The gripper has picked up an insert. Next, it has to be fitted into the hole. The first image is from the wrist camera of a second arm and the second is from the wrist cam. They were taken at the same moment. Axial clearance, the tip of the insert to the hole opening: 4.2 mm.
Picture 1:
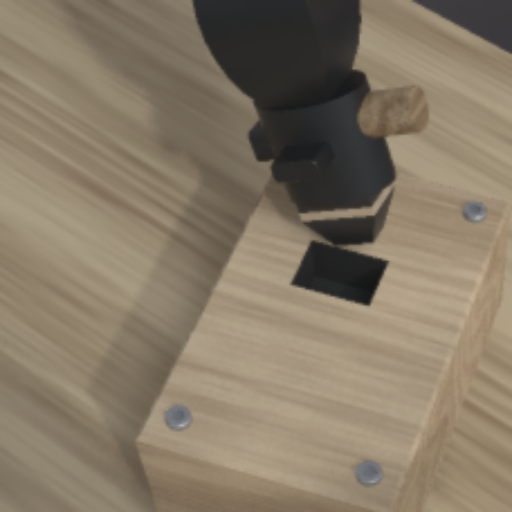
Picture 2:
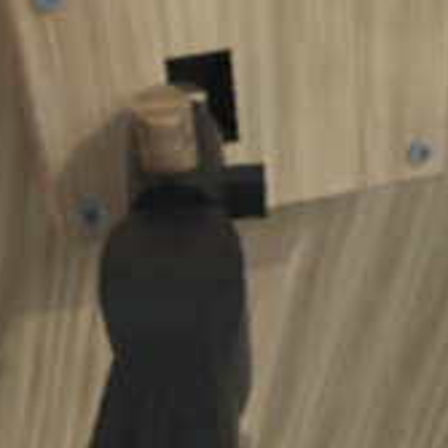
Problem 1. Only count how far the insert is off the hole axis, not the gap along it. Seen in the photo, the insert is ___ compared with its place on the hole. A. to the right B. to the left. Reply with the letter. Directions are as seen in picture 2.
B
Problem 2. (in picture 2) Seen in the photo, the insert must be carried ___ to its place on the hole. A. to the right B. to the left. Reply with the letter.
A
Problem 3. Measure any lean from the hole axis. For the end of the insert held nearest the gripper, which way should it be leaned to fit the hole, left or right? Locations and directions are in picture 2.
right
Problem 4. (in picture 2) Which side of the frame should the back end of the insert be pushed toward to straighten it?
Right
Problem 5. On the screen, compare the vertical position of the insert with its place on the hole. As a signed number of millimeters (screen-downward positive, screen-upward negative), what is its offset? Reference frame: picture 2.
-1.5 mm
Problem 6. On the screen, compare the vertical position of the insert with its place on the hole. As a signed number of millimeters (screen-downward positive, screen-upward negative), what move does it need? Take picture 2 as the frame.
+1.5 mm
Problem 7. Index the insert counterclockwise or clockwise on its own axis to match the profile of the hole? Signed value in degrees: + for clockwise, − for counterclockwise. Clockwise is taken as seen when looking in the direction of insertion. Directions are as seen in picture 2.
+1.6
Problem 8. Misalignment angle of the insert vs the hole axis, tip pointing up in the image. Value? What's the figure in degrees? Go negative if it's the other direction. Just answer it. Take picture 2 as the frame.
+23.1
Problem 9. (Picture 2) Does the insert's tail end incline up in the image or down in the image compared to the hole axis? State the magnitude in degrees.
23.1° down
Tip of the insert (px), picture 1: (359, 236)
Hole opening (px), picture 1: (340, 272)
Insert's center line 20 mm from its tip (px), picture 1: (323, 129)
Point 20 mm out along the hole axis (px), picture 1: (335, 192)
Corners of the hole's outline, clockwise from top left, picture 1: (311, 239), (389, 261), (369, 306), (290, 284)
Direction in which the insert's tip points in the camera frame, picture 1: [0.25, 0.73, 0.63]
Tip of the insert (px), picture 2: (174, 103)
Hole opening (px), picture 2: (203, 101)
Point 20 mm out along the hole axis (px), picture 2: (238, 142)
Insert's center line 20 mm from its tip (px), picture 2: (177, 199)
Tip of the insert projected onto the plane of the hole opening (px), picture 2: (168, 95)
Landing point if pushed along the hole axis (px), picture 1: (360, 252)
